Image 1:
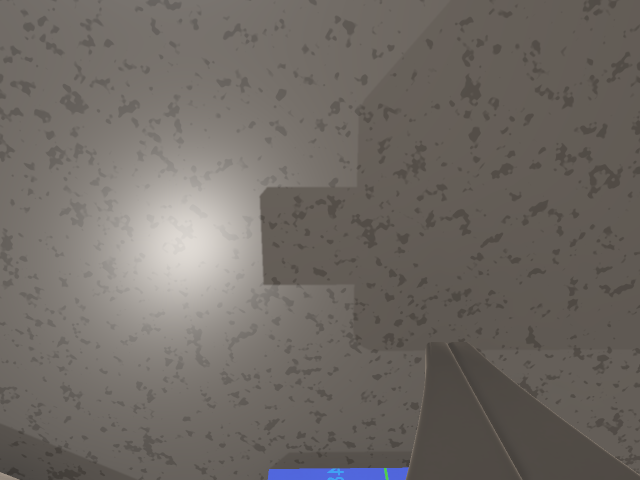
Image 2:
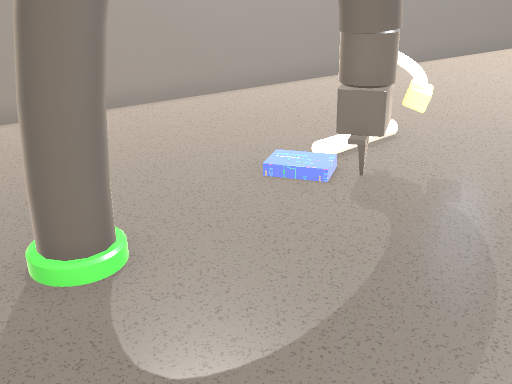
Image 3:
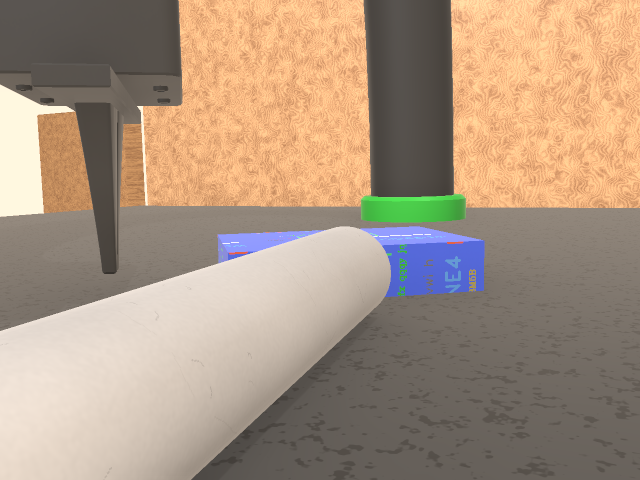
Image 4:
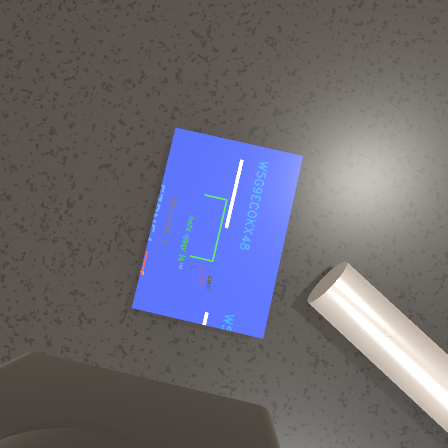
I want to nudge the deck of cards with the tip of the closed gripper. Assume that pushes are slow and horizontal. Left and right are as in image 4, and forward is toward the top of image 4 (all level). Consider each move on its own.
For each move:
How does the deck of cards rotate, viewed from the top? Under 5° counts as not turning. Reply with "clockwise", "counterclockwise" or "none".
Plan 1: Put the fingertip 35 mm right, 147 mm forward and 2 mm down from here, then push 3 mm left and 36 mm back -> none
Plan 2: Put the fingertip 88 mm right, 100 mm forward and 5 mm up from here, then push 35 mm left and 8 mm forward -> counterclockwise
